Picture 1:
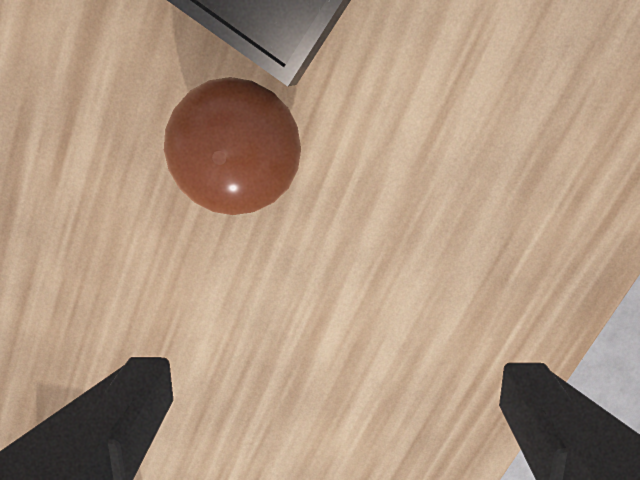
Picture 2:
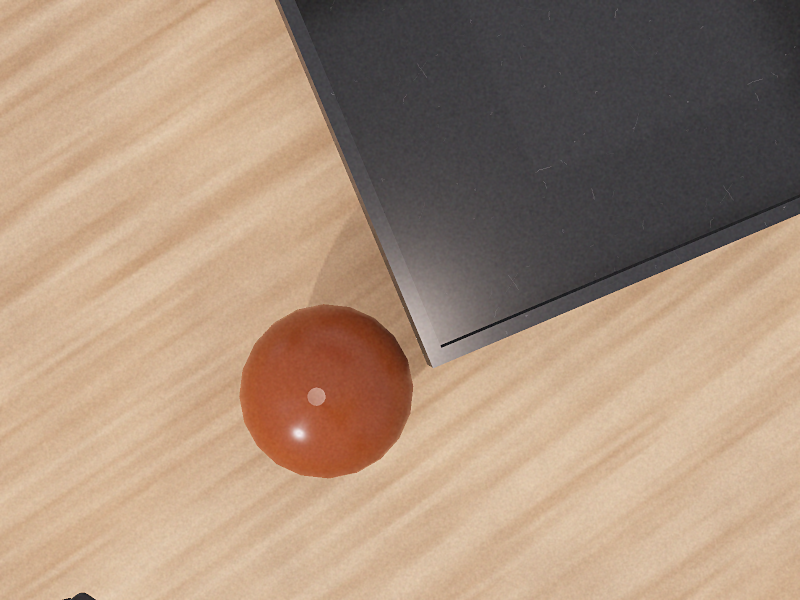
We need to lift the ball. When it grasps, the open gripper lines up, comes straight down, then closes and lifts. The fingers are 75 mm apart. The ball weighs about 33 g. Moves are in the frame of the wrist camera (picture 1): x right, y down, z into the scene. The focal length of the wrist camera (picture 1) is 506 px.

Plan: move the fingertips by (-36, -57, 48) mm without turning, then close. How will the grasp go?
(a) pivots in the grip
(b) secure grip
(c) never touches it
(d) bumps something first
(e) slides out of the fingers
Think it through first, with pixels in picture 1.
Open fingertips: (105, 163) and (336, 164)
Their height above the table: 41 mm
Way in: clear.
The fingers overlap it by 6 mm from their tips.
They meet a corner or a slope.
That's too steep for friction to hold.
Answer: e

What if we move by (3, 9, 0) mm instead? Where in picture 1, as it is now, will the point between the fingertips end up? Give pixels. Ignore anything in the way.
(347, 424)

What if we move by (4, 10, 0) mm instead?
(353, 426)

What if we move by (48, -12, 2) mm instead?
(540, 329)

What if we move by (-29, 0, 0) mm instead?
(208, 383)

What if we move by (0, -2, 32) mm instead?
(331, 344)

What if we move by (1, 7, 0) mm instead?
(338, 412)

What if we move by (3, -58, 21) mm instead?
(343, 144)

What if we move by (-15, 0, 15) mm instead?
(275, 366)
